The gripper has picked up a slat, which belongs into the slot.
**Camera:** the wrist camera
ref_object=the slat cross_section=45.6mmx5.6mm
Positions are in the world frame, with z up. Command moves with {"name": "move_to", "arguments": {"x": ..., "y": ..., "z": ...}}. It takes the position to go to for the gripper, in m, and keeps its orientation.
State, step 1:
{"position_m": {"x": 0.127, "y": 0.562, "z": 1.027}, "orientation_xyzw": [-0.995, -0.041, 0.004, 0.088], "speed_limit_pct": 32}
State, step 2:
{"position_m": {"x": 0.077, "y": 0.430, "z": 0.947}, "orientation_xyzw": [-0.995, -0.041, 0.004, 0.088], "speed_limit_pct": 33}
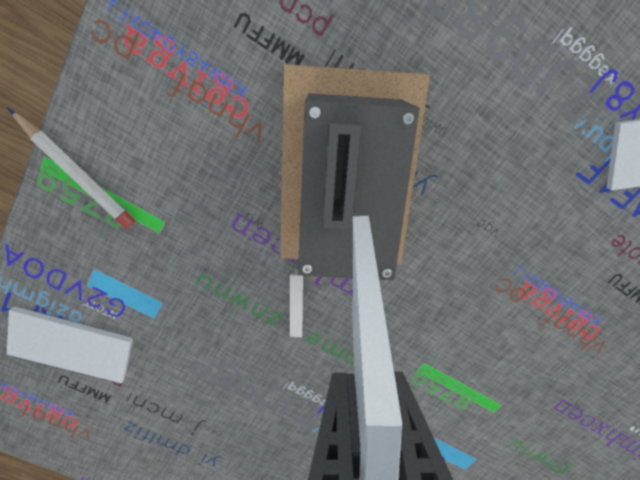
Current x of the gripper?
0.077 m

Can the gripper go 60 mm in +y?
{"name": "move_to", "arguments": {"x": 0.077, "y": 0.490, "z": 0.947}}
